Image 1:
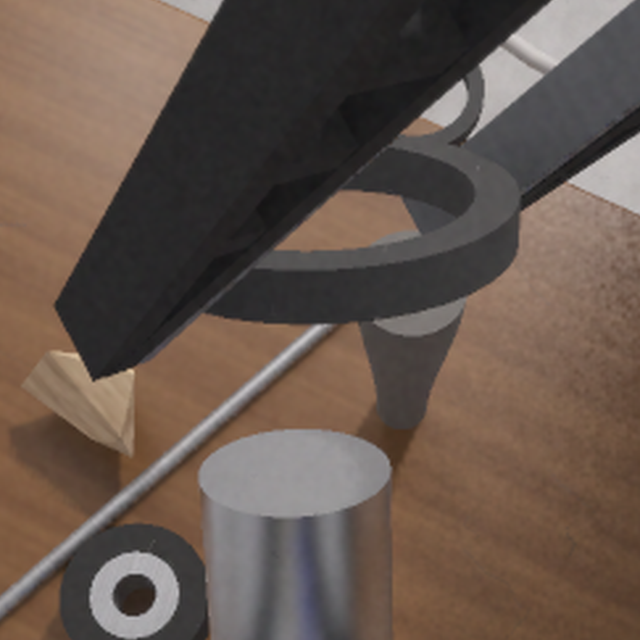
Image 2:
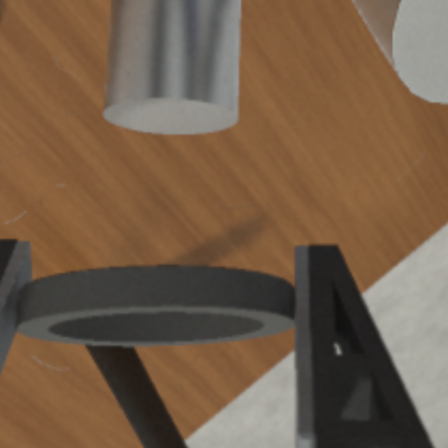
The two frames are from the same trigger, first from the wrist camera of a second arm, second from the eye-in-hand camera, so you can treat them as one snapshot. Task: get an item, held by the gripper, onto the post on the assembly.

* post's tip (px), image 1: (295, 470)
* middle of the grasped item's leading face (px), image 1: (321, 242)
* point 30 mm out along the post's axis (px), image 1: (283, 211)
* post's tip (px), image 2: (170, 117)
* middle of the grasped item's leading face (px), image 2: (157, 290)
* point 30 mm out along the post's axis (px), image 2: (161, 310)
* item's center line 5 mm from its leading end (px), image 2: (157, 325)
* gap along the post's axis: 28 mm
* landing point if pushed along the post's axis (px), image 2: (166, 108)
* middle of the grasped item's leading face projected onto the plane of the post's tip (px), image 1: (329, 484)
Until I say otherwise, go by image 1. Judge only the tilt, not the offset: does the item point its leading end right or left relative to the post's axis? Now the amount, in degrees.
0 degrees
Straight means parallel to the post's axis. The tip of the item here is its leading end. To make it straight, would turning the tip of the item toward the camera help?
Yes
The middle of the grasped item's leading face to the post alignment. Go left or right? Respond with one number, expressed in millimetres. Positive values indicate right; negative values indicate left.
-4
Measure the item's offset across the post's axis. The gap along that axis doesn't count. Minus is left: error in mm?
4 mm
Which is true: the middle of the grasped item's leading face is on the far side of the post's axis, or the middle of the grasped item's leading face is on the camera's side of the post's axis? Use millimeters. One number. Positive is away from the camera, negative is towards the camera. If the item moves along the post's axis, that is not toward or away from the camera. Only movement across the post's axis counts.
-4
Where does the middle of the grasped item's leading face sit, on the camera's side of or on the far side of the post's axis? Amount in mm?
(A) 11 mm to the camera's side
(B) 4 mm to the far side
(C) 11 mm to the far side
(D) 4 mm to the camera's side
D
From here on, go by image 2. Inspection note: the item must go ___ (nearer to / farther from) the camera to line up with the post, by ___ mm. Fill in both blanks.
Farther from, 5 mm
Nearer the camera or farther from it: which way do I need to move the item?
Farther from it.
